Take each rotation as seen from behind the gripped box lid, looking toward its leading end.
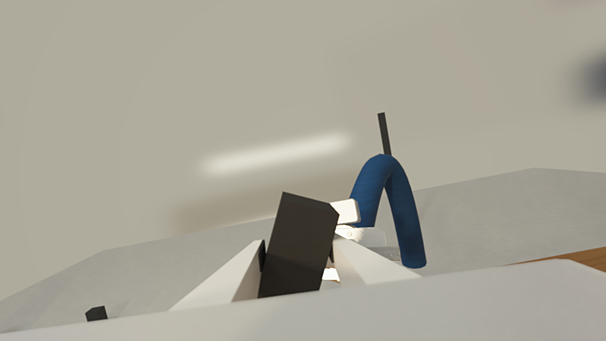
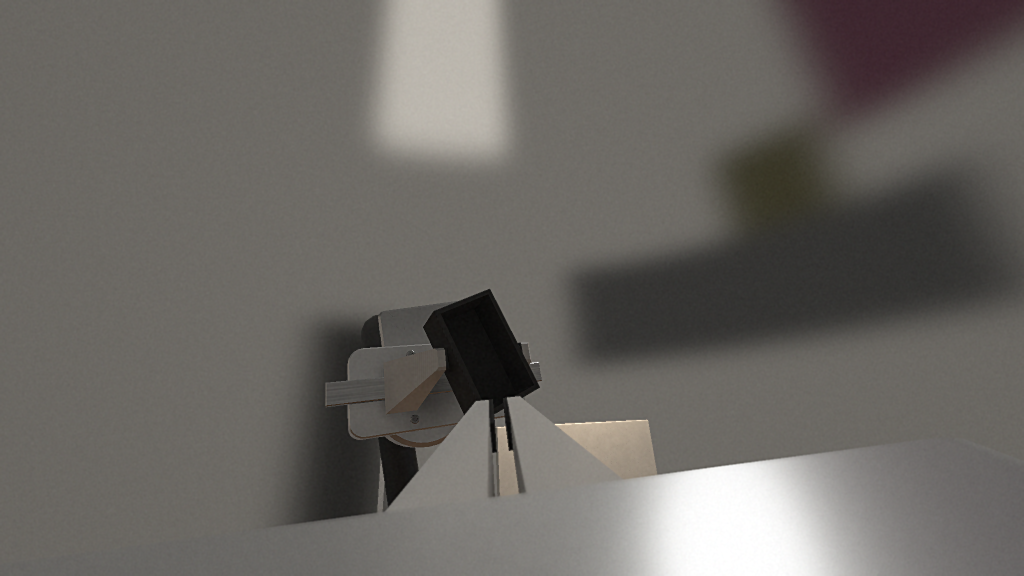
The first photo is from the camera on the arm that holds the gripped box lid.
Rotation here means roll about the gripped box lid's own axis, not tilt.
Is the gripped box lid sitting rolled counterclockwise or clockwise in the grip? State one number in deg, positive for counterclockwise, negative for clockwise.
-20
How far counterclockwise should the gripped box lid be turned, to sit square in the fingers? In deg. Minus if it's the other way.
20
